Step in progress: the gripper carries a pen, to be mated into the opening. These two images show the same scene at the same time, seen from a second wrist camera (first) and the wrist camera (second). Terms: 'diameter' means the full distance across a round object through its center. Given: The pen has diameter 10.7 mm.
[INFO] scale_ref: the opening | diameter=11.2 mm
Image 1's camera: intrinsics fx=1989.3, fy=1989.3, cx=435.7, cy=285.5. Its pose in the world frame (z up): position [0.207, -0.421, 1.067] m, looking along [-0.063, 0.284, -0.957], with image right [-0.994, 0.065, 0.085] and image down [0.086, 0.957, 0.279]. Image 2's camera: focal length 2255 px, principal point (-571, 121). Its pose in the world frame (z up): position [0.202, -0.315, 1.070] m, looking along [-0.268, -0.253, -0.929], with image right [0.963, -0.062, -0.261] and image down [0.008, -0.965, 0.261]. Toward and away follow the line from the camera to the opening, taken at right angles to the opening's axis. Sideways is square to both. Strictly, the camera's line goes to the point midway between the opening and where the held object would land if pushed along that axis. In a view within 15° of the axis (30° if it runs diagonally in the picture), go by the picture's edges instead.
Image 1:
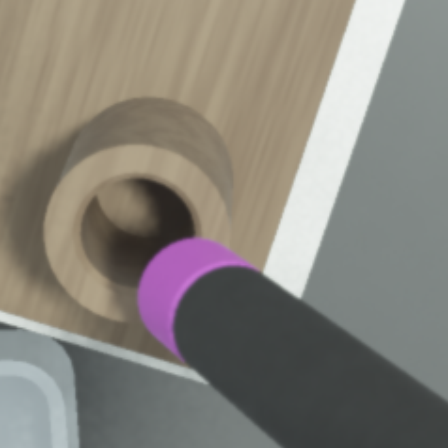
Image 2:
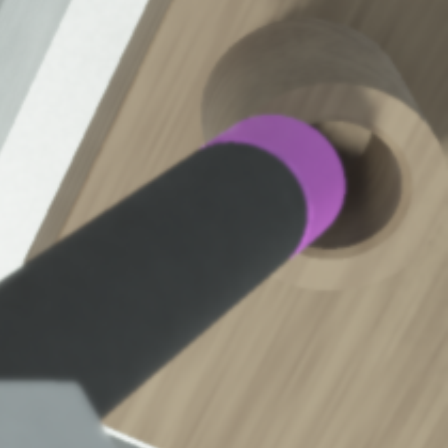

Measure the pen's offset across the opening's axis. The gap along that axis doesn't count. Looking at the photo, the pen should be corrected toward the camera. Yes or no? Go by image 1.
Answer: Yes
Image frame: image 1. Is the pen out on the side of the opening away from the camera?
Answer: Yes
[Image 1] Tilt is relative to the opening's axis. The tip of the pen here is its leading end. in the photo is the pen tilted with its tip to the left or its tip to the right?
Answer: left
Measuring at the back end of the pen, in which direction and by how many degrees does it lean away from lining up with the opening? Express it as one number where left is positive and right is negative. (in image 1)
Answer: -21°
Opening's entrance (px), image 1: (137, 235)
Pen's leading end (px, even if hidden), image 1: (189, 290)
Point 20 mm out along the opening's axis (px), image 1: (124, 292)
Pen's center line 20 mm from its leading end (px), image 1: (267, 351)
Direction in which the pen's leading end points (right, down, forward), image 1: [-0.44, -0.26, 0.86]
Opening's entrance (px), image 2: (331, 188)
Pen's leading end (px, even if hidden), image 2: (278, 177)
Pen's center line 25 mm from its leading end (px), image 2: (172, 257)
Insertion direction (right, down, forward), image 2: [0.26, -0.26, 0.93]
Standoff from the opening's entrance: 9.0 mm
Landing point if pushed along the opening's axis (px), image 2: (268, 147)
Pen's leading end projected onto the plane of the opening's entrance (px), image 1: (192, 265)
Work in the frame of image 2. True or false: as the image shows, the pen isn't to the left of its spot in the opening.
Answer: False
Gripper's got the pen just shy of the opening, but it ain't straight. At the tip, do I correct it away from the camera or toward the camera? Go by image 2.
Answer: Toward
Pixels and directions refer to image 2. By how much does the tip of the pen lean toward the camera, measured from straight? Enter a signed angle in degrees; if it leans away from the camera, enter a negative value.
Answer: -9°
